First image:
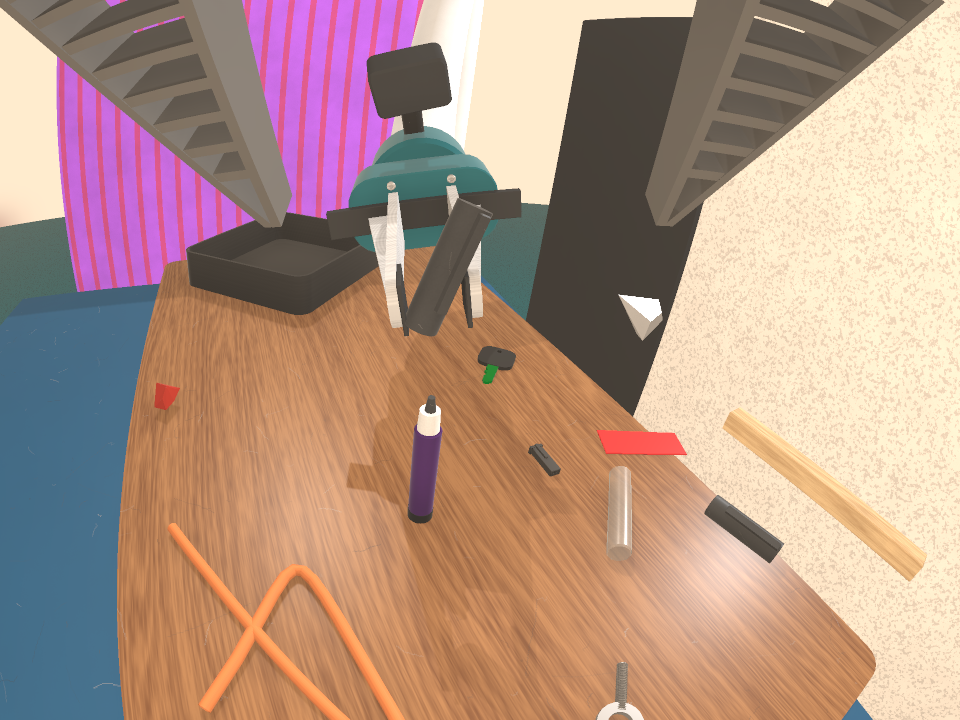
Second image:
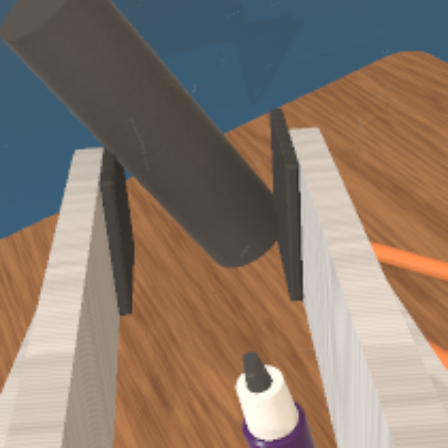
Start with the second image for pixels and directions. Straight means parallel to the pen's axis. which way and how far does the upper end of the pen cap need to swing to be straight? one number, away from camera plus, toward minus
+4.5°
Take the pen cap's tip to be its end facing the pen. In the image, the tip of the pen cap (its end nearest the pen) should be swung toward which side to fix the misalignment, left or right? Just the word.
left
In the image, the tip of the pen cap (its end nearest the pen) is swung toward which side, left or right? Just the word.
right
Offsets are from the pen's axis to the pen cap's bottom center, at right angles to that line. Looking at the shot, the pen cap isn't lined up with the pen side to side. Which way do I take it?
Left
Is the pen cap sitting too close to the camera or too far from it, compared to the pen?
Too close
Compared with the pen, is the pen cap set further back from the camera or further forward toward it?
Further forward
